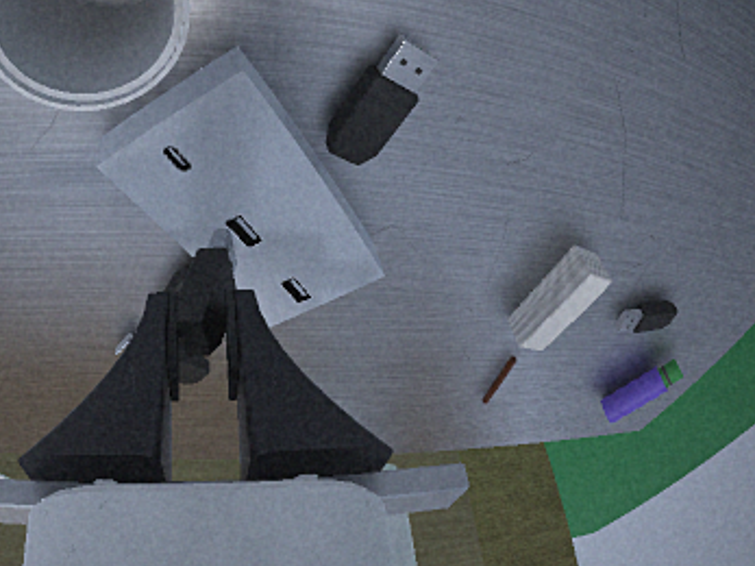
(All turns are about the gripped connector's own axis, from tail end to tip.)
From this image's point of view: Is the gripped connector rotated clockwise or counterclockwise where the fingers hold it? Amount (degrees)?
12° counterclockwise
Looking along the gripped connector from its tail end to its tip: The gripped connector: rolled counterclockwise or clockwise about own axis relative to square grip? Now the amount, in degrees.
12° counterclockwise
